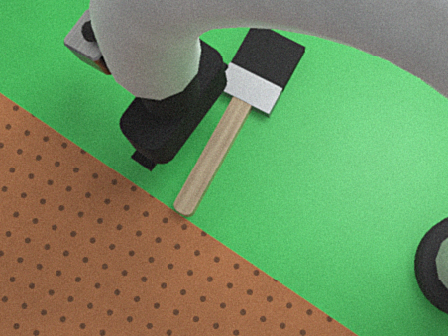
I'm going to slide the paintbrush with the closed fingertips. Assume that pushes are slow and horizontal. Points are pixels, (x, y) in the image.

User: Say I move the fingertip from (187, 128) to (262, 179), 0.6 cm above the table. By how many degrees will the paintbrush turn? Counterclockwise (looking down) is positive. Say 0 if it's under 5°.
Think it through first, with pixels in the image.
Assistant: In the image, it goes mostly right.
The center of mass is at (242, 102).
The push's line passes below the center of mass.
Pushing right, below the center of mass, turns it counterclockwise.
Answer: 35
